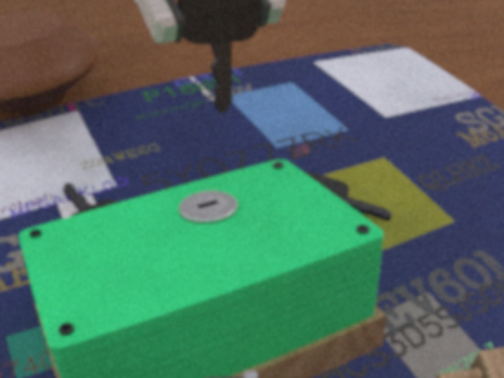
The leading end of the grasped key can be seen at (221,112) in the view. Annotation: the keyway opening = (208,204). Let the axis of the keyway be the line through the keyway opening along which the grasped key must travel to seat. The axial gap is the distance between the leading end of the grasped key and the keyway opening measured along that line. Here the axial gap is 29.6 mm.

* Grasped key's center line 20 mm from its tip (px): (219,46)
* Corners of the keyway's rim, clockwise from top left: (196,205), (215,199), (219,203), (200,208)
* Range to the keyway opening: 17.8 cm
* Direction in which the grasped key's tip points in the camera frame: [0.02, 0.90, 0.44]
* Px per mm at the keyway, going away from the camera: 1.5
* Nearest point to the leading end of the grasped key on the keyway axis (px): (200,117)
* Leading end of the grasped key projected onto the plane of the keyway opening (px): (227,198)
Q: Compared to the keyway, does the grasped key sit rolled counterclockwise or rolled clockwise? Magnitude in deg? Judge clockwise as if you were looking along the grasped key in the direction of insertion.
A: Unclear from this view: probably between 9 degrees clockwise and 32 degrees counterclockwise. A closer look or another angle would help.
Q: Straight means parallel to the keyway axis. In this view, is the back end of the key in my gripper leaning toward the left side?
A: No
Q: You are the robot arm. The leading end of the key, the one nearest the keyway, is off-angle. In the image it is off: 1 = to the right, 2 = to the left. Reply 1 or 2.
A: 2
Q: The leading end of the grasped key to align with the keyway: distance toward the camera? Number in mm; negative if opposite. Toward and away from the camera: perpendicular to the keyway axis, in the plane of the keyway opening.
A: 3
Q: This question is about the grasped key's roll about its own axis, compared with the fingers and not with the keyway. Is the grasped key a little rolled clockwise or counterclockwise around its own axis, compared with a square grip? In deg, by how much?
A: Can't tell exactly from this view: probably between 7 degrees clockwise and 34 degrees counterclockwise. A closer look or another angle would help.
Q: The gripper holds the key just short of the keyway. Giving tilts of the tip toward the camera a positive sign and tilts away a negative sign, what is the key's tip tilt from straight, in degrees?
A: +5°
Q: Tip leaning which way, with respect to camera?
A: Toward the camera.
